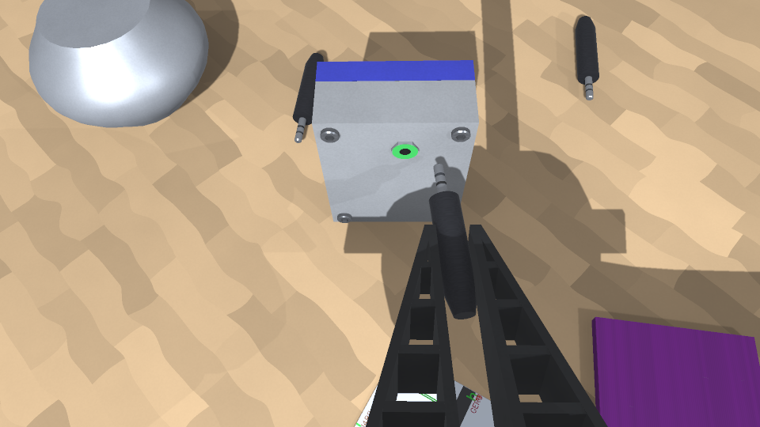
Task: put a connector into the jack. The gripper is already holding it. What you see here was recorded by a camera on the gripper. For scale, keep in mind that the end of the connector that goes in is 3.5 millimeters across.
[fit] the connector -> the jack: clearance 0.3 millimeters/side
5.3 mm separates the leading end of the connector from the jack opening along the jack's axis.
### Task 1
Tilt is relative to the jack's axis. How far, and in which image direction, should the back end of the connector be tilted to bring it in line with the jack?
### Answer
6° to the left

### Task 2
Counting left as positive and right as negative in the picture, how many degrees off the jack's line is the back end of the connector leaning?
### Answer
-6°

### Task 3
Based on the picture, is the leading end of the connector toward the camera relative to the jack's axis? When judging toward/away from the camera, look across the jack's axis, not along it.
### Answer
No

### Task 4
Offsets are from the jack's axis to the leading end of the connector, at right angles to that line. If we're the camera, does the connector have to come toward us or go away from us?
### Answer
toward us

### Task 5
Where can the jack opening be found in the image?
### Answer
x=405, y=151

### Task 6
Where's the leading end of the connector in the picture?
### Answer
x=437, y=165

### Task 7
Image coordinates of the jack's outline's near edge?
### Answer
x=404, y=148

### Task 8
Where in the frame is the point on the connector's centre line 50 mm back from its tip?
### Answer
x=461, y=299

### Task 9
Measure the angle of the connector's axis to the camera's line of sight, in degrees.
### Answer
56 degrees

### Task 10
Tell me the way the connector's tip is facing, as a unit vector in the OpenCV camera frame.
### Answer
[-0.09, -0.86, 0.50]

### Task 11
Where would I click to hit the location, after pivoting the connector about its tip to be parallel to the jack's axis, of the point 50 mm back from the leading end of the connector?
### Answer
x=444, y=301

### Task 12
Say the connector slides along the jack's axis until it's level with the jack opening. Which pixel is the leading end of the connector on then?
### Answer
x=437, y=152

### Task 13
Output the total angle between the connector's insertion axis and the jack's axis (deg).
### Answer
6 degrees
